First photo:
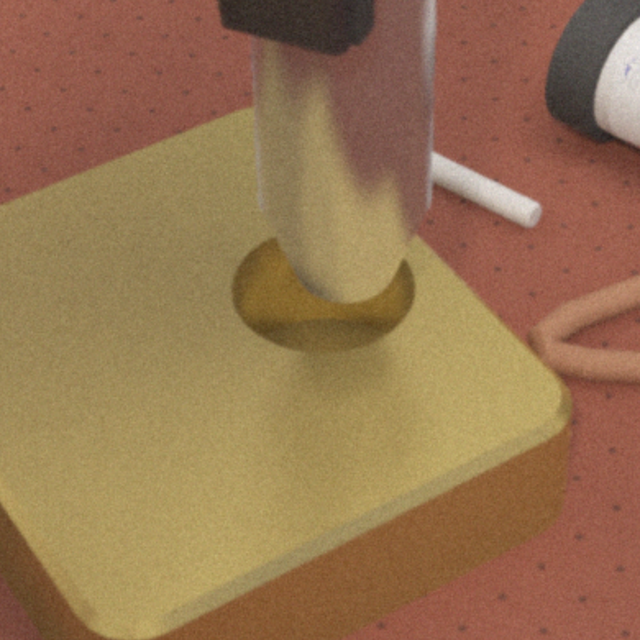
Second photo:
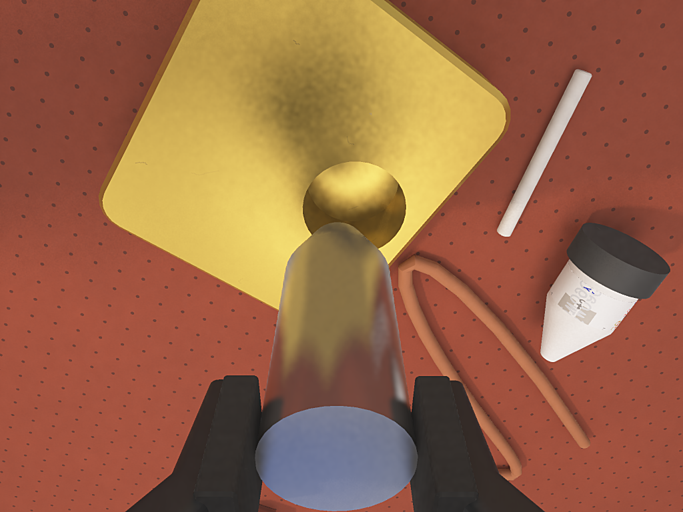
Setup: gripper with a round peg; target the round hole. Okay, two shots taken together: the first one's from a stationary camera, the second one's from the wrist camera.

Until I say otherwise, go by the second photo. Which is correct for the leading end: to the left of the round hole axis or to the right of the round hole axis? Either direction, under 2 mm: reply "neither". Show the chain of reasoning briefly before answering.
Leading end at x=337, y=246, round hole at x=354, y=210
Gap along the axis ≈ 11.0 mm
Pushed straight in, it lands at x=337, y=228
Its miss has a component of 17.1 px left
Scale that way ≈ 3.22 px/mm
Offset = 17.1 / 3.22 = 5.3 mm
Answer: left

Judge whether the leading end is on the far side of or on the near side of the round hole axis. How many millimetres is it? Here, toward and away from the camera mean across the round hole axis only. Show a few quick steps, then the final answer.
The second photo: leading end at x=337, y=246, round hole at x=354, y=210
The first photo: leading end at x=345, y=268, round hole at x=323, y=287
Let g be the gap along the axis, d the offset away from the second photo's camera, and s the offset to the right in the second photo
s ≈ -5.3 mm
In the second photo it looks 10.3 mm out along the axis: 0.45 g + 0.89 d + 0.03 s = 10.3
In the first photo it looks 3.0 mm out along the axis: 0.73 g - 0.26 d + 0.64 s = 3.0
Solving: g = 11.0 mm, d = 6.2 mm
Answer: 6.2 mm to the far side

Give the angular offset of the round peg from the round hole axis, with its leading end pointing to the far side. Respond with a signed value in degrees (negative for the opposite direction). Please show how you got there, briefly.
Leading end at x=337, y=246
50 mm back along its center line: x=336, y=366
If it were straight, that would be at x=337, y=366
The difference has a component of 0.0 px to the far side
At about 3.49 px/mm, that's 0.0 / 3.49 = 0.0 mm
Its tail end leans asin(0.0 / 50) = 0° that way
Answer: 0

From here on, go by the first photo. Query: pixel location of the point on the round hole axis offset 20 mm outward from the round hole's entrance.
x=321, y=199

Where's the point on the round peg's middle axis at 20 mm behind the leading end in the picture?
x=344, y=177

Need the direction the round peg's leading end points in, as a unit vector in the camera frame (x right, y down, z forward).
[0.01, 0.79, 0.62]

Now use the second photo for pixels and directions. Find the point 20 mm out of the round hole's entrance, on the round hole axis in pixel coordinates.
x=356, y=243

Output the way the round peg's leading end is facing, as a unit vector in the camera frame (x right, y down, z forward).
[-0.01, -0.52, 0.86]

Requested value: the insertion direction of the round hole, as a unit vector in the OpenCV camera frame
[-0.01, -0.52, 0.86]

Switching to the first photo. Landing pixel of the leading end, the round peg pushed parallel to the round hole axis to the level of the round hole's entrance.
x=346, y=316
